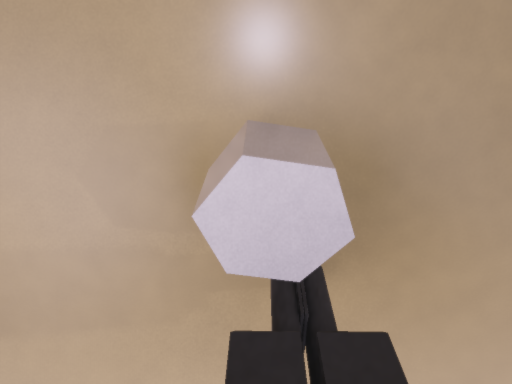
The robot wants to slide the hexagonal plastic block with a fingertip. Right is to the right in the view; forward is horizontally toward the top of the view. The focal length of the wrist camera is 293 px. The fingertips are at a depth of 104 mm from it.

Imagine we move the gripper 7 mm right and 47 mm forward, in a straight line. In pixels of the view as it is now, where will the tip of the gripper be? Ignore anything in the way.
(333, 157)

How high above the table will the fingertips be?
6 mm

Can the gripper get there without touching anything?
No
